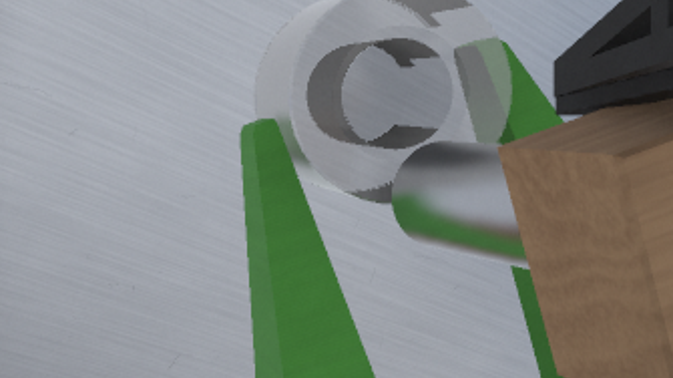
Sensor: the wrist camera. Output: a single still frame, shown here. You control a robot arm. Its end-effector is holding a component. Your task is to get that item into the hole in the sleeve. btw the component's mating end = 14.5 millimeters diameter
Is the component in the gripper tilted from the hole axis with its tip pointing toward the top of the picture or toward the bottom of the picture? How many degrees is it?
2° down

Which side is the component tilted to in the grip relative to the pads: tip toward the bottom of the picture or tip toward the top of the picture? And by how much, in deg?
7° up

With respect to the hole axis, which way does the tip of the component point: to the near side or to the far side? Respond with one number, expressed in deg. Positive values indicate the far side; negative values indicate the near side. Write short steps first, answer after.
Tip at [439, 194]
30 mm back along its center line: [572, 213]
If it were straight, that would be at [528, 215]
The difference has a component of 45.0 px to the far side
At about 8.93 px/mm, that's 45.0 / 8.93 = 5.0 mm
Its tail end leans asin(5.0 / 30) = 10° that way, so its tip points to the near side
Answer: -10

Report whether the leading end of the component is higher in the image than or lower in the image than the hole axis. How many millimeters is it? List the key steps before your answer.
Tip at [439, 194], hole at [400, 94]
Gap along the axis ≈ 2.4 mm
Pushed straight in, it lands at [433, 192]
Its miss has a component of 94.0 px toward the bottom of the picture
Scale that way ≈ 7.38 px/mm
Offset = 94.0 / 7.38 = 12.7 mm
Answer: 12.7 mm lower

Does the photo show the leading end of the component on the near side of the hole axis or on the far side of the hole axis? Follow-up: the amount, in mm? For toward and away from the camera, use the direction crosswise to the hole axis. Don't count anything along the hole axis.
6.7 mm to the far side

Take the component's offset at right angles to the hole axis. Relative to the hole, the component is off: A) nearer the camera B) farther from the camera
B
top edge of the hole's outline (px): [409, 38]
